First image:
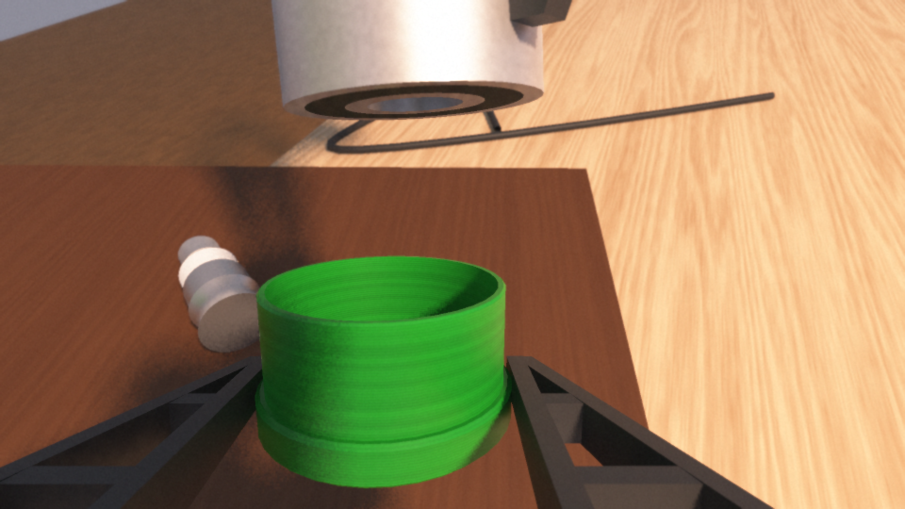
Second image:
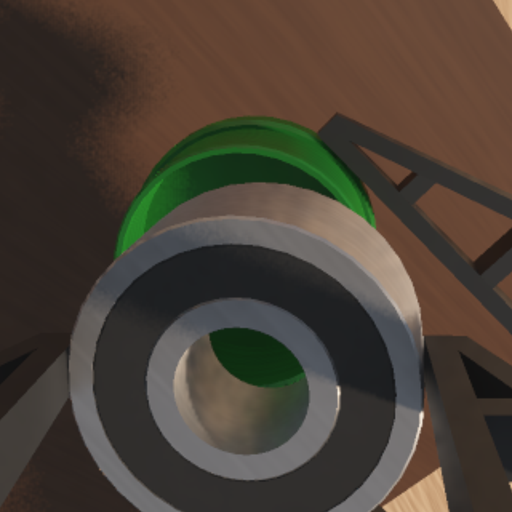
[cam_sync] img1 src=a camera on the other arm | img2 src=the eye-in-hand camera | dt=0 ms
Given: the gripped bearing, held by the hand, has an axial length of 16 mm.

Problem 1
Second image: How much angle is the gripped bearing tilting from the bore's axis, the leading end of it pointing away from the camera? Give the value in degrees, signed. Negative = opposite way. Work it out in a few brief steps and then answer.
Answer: If it were straight, the gripped bearing would be seen about 23° from end-on
It's seen about 25° from end-on
Its tail end leans 25 - 23 = 2° away from the camera, so its leading end points toward the camera
=> -2
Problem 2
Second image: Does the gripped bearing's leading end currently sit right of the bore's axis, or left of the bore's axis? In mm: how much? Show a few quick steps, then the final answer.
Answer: Leading end at [266, 333], bore at [241, 273]
Gap along the axis ≈ 29.2 mm
Pushed straight in, it lands at [282, 263]
Its miss has a component of 36.0 px right
Scale that way ≈ 6.25 px/mm
Offset = 36.0 / 6.25 = 5.8 mm
=> Right, 5.8 mm
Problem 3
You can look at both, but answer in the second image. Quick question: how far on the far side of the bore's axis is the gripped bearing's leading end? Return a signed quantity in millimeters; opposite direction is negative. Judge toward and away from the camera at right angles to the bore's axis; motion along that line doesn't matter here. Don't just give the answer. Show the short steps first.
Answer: The second image: leading end at [266, 333], bore at [241, 273]
The first image: leading end at [415, 104], bore at [384, 281]
Let g be the gap along the axis, d the offset away from the second image's camera, and s the offset to the right in the second image
s ≈ 5.8 mm
In the second image it looks 6.0 mm out along the axis: 0.33 g + 0.94 d - 0.06 s = 6.0
In the first image it looks 27.0 mm out along the axis: 0.96 g - 0.1 d - 0.25 s = 27.0
Solving: g = 29.3 mm, d = -3.5 mm
=> -3.5
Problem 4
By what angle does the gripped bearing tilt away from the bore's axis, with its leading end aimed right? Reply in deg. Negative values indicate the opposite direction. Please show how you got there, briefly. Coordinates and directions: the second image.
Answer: Leading end at [266, 333]
10 mm back along its center line: [251, 367]
If it were straight, that would be at [258, 367]
The difference has a component of 6.5 px left
At about 8.77 px/mm, that's 6.5 / 8.77 = 0.7 mm
Its tail end leans asin(0.7 / 10) = 4° that way, so its leading end points right
=> 4
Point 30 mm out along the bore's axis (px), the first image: [379, 101]
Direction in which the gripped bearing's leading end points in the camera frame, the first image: [0.06, 0.99, 0.16]
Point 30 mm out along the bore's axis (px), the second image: [213, 348]
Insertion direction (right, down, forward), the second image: [0.04, -0.21, 0.98]
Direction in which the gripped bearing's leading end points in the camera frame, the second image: [0.12, -0.22, 0.97]
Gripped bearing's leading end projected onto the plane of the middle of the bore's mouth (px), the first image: [417, 287]
